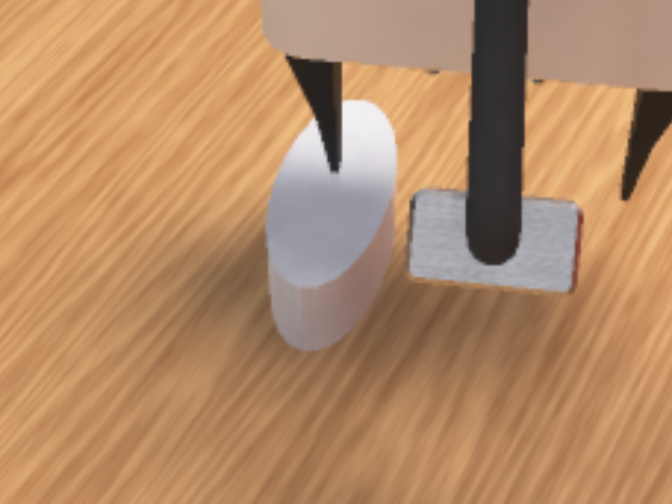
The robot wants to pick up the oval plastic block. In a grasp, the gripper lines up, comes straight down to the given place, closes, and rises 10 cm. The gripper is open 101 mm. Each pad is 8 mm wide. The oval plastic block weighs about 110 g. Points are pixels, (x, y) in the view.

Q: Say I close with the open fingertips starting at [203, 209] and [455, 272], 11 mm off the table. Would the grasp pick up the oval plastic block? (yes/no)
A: yes
